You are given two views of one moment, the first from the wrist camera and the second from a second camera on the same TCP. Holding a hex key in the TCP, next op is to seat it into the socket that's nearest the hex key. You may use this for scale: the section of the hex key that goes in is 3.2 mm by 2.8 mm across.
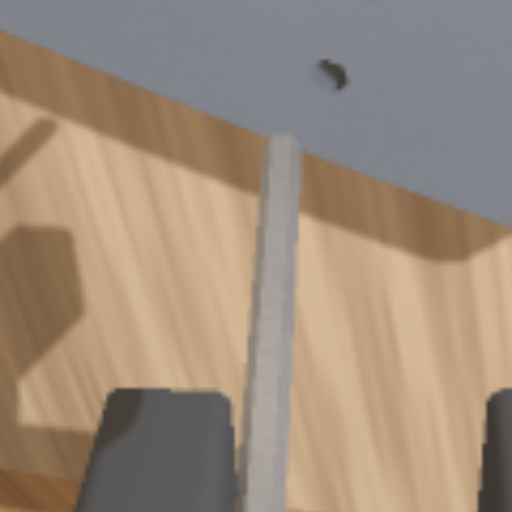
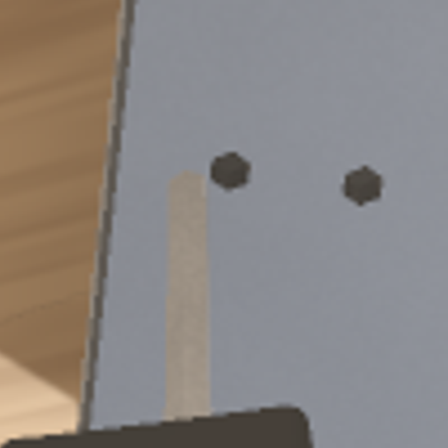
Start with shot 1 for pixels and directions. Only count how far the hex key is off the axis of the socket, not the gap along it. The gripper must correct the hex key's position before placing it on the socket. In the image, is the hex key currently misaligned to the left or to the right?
To the left

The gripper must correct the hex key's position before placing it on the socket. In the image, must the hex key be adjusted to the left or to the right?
To the right

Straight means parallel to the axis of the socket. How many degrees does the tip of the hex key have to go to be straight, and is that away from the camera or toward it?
5°, toward the camera

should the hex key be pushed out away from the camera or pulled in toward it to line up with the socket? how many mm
pulled in toward the camera, 3.3 mm

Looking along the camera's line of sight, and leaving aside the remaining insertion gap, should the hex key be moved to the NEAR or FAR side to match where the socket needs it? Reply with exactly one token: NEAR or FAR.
NEAR

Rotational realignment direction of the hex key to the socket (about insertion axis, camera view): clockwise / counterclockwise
clockwise

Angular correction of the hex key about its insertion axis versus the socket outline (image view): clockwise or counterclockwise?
clockwise

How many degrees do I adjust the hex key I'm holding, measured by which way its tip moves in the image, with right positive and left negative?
12°
